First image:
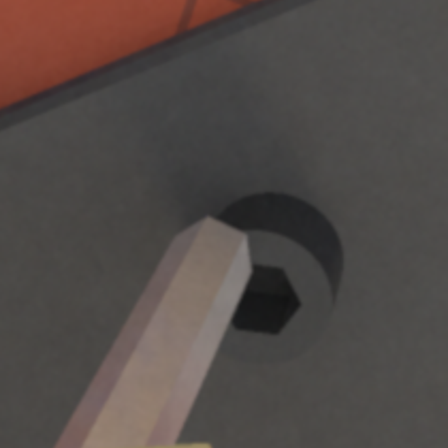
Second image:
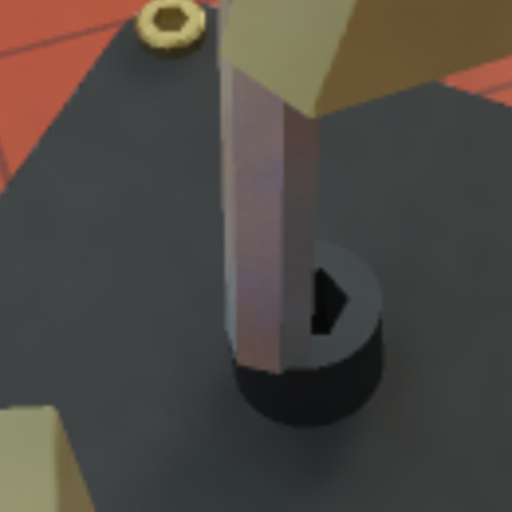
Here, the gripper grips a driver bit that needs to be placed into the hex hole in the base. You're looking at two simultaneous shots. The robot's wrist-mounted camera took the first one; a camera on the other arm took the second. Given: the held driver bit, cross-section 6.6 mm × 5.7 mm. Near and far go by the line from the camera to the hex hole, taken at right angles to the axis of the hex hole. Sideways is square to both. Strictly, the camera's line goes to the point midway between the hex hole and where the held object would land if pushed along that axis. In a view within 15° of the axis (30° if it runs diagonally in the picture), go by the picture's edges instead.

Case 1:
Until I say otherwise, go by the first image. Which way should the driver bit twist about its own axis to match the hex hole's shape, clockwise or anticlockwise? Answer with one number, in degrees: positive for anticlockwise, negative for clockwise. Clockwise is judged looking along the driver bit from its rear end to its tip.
19
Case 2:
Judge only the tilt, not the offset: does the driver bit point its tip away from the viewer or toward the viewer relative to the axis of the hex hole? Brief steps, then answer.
Tip at [214, 251]
20 mm back along its center line: [150, 379]
If it were straight, that would be at [159, 365]
The difference has a component of 16.8 px away from the viewer
At about 12.54 px/mm, that's 16.8 / 12.54 = 1.3 mm
Its rear end leans asin(1.3 / 20) = 4° that way, so its tip points toward the viewer
Final answer: Toward
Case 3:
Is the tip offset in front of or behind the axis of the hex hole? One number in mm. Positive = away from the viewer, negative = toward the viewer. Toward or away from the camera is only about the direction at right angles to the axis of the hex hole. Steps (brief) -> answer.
The first image: tip at [214, 251], hex hole at [258, 299]
The second image: tip at [268, 341], hex hole at [303, 302]
Let g be the gap along the axis, d the offset away from the first image's camera, and s the offset to the right in the first image
s ≈ -4.8 mm
In the first image it looks -2.3 mm out along the axis: 0.45 g + 0.89 d + 0.04 s = -2.3
In the second image it looks -2.9 mm across the axis (right is positive): 0.98 d - 0.22 s = -2.9
Solving: g = 3.3 mm, d = -4.0 mm
Final answer: -4.0
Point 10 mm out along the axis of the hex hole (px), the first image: [238, 352]
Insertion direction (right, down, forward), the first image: [0.03, -0.46, 0.89]
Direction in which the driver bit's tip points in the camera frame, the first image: [0.07, -0.51, 0.86]
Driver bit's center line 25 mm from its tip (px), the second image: [269, 129]
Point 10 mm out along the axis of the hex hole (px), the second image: [296, 227]
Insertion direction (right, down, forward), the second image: [-0.01, 0.56, 0.83]
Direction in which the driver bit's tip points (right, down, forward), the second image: [-0.07, 0.57, 0.82]
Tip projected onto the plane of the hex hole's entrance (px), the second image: [271, 364]
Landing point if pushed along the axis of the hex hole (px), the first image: [222, 235]
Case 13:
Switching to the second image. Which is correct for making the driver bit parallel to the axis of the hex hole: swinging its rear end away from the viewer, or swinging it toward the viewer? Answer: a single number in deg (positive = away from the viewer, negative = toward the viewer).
0
